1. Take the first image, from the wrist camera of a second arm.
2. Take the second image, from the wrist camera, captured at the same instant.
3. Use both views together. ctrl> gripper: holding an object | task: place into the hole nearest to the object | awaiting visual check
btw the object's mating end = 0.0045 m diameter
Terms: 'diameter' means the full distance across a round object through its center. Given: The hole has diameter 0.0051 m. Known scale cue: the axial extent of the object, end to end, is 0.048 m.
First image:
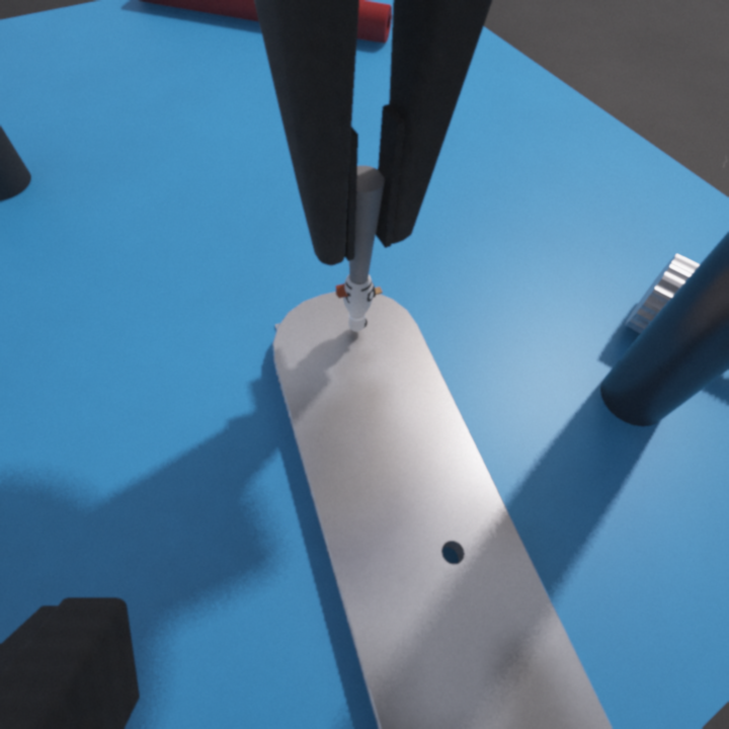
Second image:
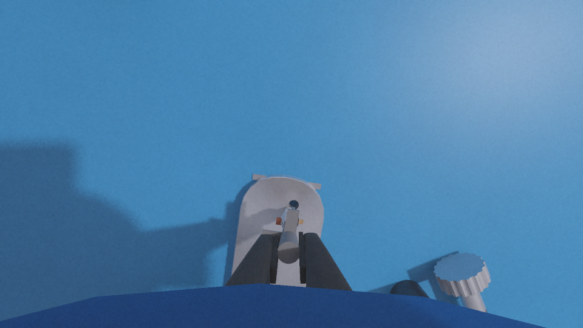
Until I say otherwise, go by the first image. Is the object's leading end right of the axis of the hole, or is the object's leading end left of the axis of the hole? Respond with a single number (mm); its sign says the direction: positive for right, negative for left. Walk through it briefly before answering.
Tip at (356, 325), hole at (358, 322)
Gap along the axis ≈ 2.9 mm
Pushed straight in, it lands at (356, 331)
Its miss has a component of 2.1 px left
Scale that way ≈ 3.52 px/mm
Offset = 2.1 / 3.52 = 0.6 mm
So: -0.6
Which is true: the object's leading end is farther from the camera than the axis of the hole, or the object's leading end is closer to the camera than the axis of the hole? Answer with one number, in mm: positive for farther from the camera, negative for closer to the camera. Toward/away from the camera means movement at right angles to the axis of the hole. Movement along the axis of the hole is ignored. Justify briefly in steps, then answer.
The first image: tip at (356, 325), hole at (358, 322)
The second image: tip at (289, 211), hole at (293, 205)
Let g be the gap along the axis, d the offset away from the first image's camera, and s the offset to the right in the first image
s ≈ -0.6 mm
In the first image it looks -0.8 mm out along the axis: 0.6 g + 0.8 d = -0.8
In the second image it looks 3.2 mm out along the axis: 0.27 g - 0.83 d + 0.48 s = 3.2
Solving: g = 3.0 mm, d = -3.2 mm
So: -3.2
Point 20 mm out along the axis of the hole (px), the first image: (361, 274)
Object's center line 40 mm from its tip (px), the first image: (362, 211)
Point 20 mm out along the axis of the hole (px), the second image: (293, 217)
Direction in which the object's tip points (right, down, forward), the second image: [0.00, -0.16, 0.99]
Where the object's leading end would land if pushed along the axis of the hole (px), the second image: (289, 209)
